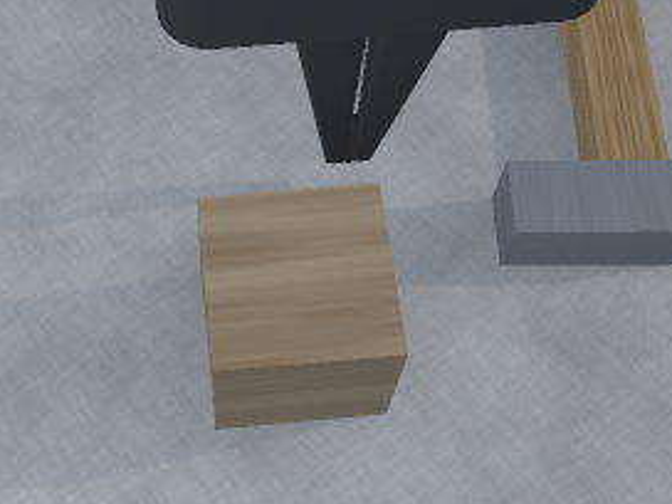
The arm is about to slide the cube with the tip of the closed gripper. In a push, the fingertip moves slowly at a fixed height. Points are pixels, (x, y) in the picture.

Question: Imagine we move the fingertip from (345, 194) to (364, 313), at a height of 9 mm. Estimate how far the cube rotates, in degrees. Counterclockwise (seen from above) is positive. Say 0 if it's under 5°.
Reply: -21
